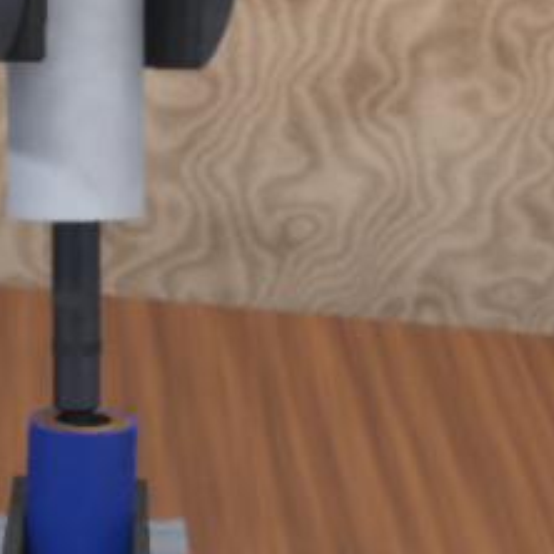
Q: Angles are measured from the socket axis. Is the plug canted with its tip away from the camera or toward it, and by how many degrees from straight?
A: Tip toward the camera, 4°
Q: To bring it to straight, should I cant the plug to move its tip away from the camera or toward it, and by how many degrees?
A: Tip away from the camera, 4°
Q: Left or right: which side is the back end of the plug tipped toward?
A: Left
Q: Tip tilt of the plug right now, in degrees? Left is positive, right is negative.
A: -3°
